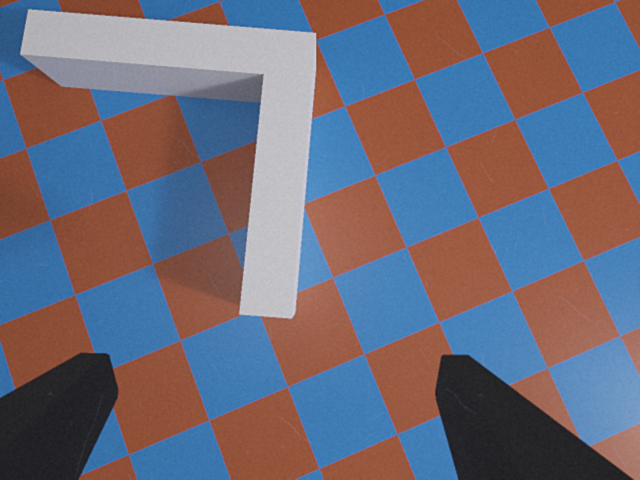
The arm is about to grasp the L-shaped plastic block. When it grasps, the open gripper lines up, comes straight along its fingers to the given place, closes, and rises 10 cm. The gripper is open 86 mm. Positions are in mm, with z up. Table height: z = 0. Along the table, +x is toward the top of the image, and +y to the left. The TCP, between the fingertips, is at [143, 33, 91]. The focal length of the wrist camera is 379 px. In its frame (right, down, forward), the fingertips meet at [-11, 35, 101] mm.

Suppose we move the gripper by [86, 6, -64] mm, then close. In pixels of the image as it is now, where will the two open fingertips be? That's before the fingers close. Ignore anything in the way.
[186, 147] and [374, 149]

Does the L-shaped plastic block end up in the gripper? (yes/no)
yes

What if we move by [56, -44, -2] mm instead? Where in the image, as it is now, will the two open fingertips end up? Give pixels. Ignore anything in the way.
[284, 170] and [578, 173]

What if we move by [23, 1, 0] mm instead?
[116, 284] and [432, 286]

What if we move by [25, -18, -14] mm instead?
[202, 279] and [479, 281]

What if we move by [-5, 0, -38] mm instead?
[168, 361] and [405, 362]

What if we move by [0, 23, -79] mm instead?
[153, 333] and [336, 334]

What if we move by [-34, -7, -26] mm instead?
[173, 461] and [438, 461]

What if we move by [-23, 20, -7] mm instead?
[50, 451] and [361, 451]
